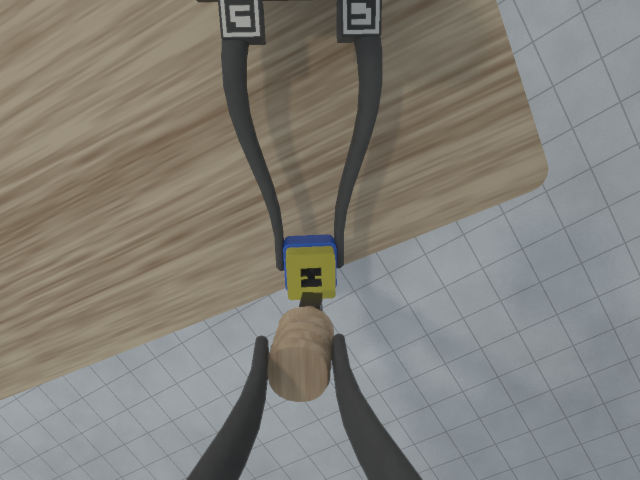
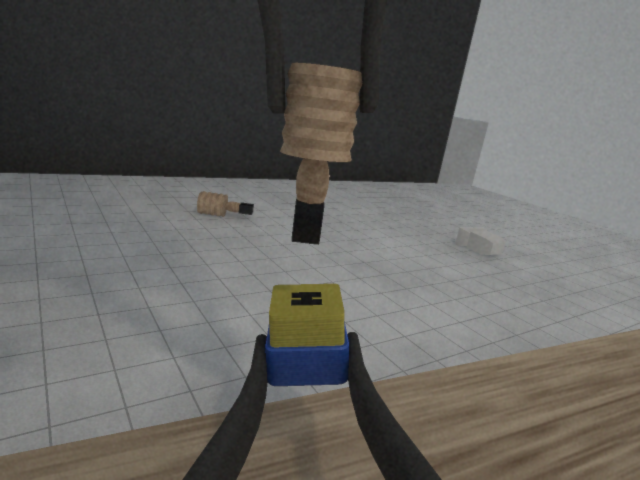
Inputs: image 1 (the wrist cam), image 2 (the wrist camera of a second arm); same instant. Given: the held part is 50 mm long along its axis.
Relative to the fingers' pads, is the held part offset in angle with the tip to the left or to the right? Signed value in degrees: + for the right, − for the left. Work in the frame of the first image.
8

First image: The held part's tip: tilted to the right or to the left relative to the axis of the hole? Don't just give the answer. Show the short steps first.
Tip at [312, 300]
30 mm back along its center line: [304, 340]
If it were straight, that would be at [315, 340]
The difference has a component of 11.0 px to the left
At about 2.77 px/mm, that's 11.0 / 2.77 = 4.0 mm
Its back end leans asin(4.0 / 30) = 8° that way, so its tip points to the right
So: right

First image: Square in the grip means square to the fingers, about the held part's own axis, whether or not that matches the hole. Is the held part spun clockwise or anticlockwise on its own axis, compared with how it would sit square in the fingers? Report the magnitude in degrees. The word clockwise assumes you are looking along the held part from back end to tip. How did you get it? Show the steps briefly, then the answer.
Across its tip, its midline runs from [303, 300] to [322, 301]
Square in the fingers, that would run from [303, 300] to [322, 301]
So it's rolled about 0°
So: 0°
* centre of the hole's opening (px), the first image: [311, 277]
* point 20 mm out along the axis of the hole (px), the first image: [312, 297]
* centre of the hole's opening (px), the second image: [306, 298]
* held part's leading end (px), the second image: [305, 239]
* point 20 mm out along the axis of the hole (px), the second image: [305, 239]
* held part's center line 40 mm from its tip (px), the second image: [321, 106]
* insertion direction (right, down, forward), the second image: [0.01, 0.95, 0.31]
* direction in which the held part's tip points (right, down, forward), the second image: [-0.13, 0.94, 0.30]
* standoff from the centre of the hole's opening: 19.6 mm
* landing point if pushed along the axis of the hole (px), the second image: [306, 296]
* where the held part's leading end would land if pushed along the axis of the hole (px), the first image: [311, 281]
